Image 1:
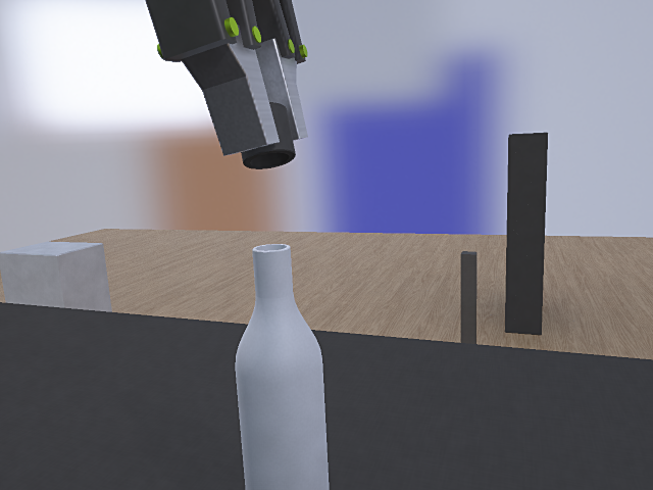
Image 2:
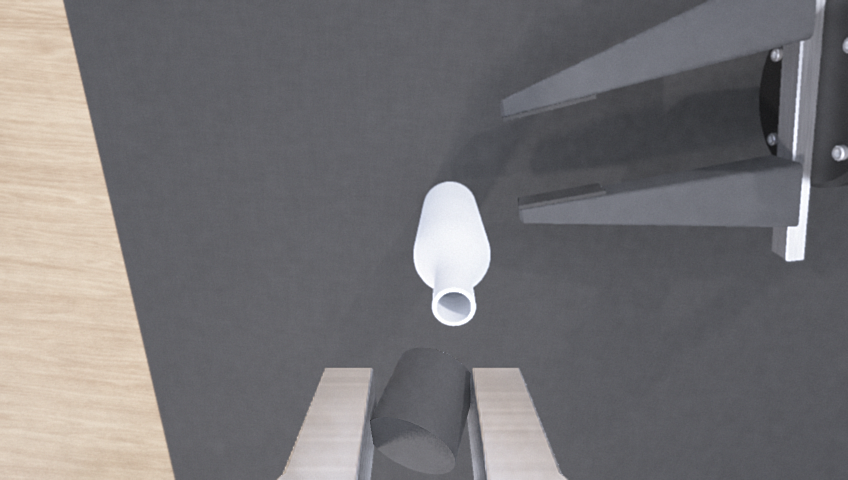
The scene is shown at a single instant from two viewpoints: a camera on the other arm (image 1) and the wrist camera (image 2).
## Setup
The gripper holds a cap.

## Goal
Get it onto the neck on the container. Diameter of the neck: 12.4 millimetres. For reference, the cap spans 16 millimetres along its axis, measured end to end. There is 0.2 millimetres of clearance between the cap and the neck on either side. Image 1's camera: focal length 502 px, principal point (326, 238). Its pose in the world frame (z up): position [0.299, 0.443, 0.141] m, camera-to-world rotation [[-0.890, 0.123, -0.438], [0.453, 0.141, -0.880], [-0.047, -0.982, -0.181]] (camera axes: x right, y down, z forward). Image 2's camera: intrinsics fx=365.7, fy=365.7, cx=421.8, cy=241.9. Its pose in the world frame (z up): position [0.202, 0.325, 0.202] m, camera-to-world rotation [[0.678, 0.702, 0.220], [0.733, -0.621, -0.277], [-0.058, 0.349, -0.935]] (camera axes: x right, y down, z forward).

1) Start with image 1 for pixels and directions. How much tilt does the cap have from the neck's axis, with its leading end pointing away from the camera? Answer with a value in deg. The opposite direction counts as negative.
-20.3
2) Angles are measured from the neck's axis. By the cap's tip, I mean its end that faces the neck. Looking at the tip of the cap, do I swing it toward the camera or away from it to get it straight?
Away
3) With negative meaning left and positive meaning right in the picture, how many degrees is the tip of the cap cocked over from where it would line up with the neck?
6.6°
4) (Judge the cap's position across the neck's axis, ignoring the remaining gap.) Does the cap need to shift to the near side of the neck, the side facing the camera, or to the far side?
near
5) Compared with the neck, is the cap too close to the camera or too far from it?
Too far
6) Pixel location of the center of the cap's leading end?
(269, 160)
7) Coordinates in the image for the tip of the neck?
(271, 247)
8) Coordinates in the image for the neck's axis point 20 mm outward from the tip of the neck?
(267, 186)
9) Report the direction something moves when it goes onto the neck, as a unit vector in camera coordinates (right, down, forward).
[0.05, 0.98, 0.18]
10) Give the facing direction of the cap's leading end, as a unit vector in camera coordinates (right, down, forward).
[0.20, 0.97, -0.16]
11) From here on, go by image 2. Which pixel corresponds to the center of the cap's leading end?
(435, 374)
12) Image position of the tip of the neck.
(453, 307)
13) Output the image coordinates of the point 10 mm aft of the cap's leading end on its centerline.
(420, 416)
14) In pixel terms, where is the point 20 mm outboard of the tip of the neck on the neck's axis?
(455, 350)
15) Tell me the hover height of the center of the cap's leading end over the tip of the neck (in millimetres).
28.0
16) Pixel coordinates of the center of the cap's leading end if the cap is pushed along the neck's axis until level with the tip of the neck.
(438, 307)
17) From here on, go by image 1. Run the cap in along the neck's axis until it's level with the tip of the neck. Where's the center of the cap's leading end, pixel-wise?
(275, 244)
